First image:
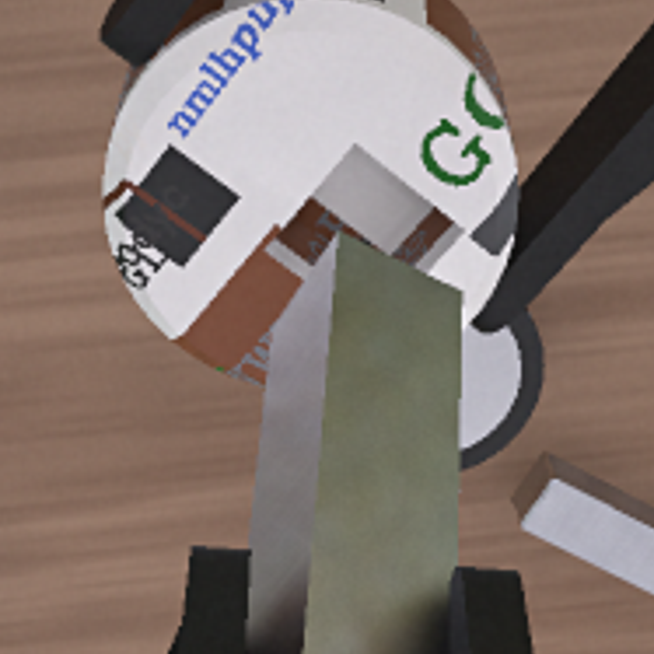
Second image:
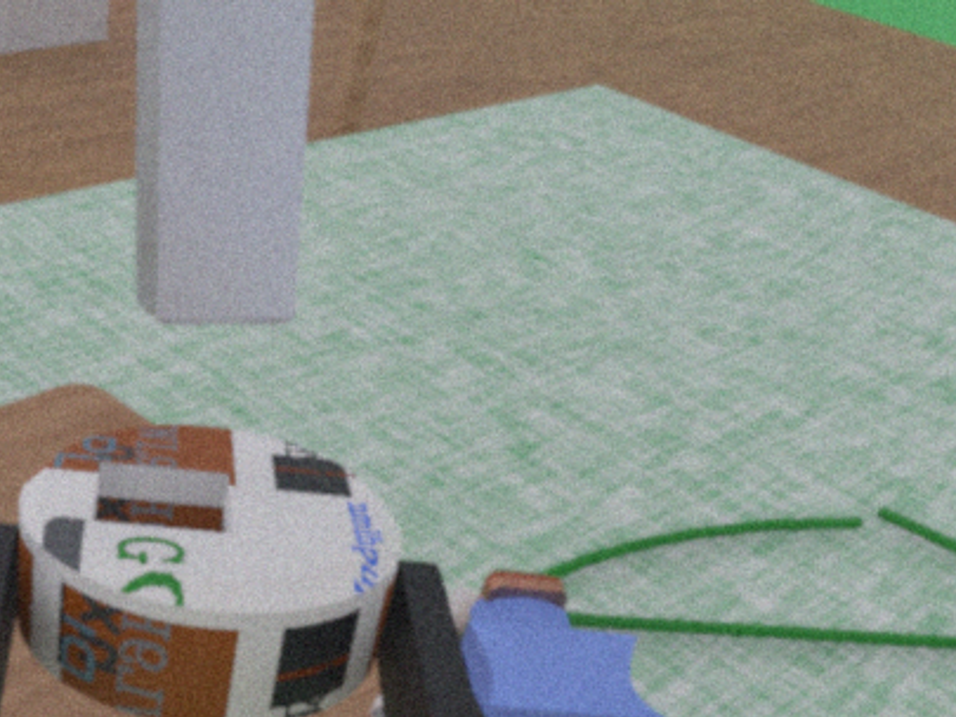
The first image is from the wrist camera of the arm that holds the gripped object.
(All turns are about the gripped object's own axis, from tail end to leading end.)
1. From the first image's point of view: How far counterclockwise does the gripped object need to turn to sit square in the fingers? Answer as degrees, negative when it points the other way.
23
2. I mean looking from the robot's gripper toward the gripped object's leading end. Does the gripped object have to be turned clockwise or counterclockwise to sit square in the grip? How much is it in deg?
Counterclockwise, 23°
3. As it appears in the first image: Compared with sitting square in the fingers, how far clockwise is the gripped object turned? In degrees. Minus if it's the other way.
23
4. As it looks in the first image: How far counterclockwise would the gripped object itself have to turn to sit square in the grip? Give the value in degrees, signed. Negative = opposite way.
23
